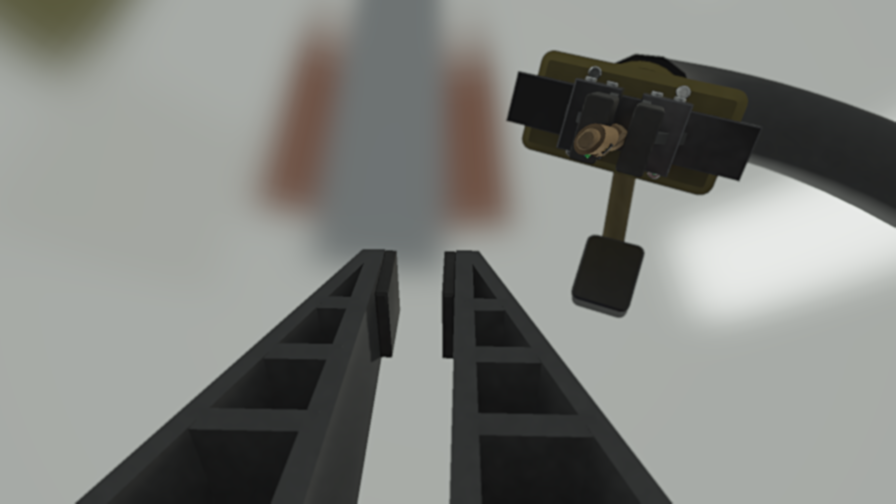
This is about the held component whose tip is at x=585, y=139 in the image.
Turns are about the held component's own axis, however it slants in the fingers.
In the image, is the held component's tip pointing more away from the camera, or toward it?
toward
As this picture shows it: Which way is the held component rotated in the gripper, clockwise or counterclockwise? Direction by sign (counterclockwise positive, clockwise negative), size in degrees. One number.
-31
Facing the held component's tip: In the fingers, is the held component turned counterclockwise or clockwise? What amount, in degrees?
clockwise, 31 degrees
